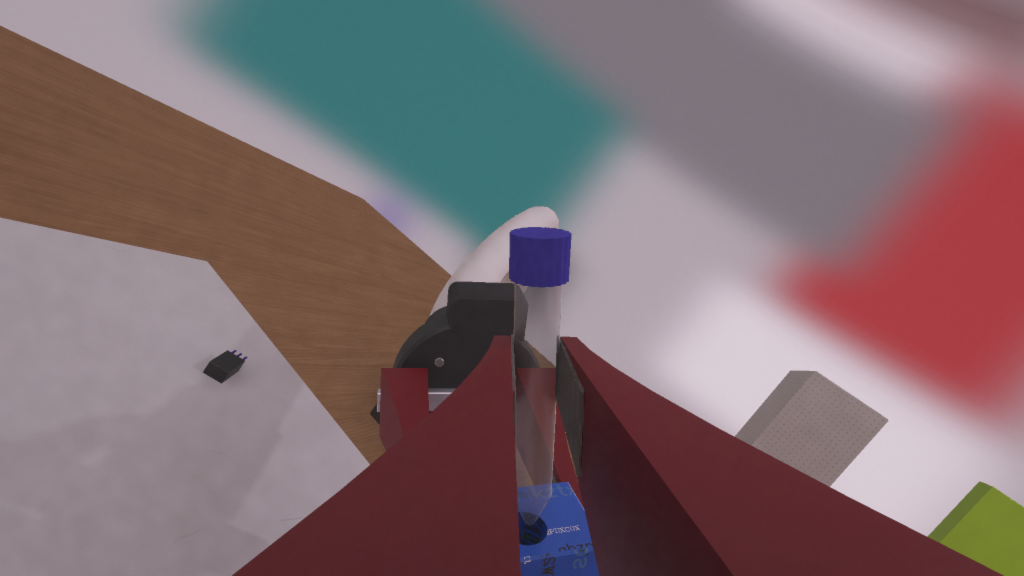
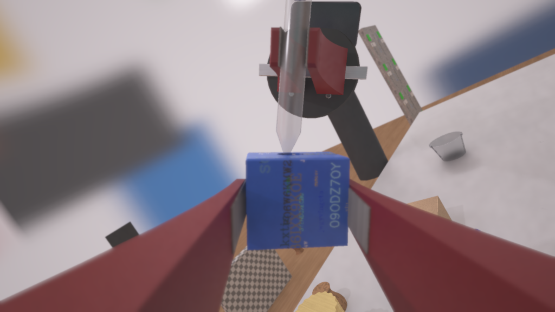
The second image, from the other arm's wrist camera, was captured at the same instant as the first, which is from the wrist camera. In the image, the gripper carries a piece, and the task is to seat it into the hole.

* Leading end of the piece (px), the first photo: (529, 521)
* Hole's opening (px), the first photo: (525, 527)
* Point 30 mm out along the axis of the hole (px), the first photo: (536, 434)
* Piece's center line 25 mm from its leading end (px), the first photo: (532, 447)
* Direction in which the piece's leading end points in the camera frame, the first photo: [-0.02, 0.95, 0.30]
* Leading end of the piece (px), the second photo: (286, 153)
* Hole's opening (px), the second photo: (290, 153)
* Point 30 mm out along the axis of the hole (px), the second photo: (290, 89)
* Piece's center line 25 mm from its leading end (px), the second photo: (290, 100)
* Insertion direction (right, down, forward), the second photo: [0.00, 0.99, 0.11]
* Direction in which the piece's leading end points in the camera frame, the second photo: [-0.08, 0.99, 0.07]
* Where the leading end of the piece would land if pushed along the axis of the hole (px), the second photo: (286, 154)
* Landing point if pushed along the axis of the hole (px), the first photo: (529, 522)
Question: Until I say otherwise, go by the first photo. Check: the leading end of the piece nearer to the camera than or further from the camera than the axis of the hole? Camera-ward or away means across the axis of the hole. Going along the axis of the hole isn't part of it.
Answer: Further
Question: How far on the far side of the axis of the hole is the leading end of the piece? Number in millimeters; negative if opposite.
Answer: 2.4
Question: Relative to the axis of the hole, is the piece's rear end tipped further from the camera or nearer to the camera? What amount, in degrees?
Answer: 3° nearer
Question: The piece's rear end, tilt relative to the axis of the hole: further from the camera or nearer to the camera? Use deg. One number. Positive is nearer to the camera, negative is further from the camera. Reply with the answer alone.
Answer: 3
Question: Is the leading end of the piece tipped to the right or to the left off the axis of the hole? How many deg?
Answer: 4° right
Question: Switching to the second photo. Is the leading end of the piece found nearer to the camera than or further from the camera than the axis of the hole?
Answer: Nearer
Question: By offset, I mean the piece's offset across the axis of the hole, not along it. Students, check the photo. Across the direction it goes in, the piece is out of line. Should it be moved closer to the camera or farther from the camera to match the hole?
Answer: Farther
